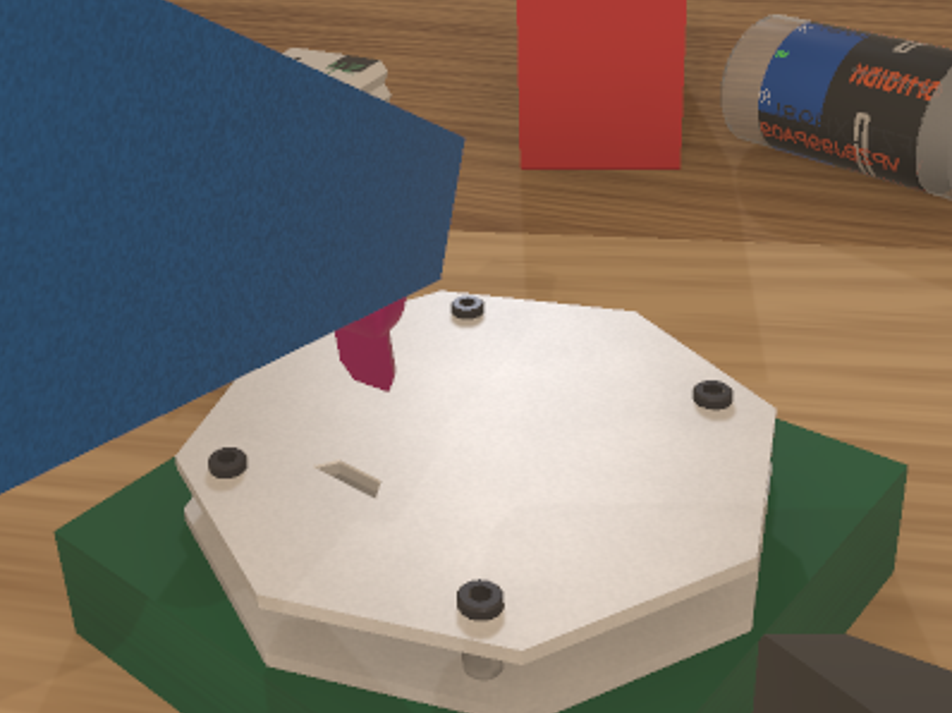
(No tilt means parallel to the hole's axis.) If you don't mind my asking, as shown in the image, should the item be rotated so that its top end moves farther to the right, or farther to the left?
Its top end should move 4.7° farther to the right.
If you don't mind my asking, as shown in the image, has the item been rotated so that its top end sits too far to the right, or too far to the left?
Its top end sits 4.7° too far to the left.
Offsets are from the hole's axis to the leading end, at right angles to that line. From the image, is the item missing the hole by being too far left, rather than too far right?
No
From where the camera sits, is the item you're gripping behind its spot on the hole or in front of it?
In front
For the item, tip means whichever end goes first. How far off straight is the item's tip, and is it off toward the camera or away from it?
2.5°, away from the camera
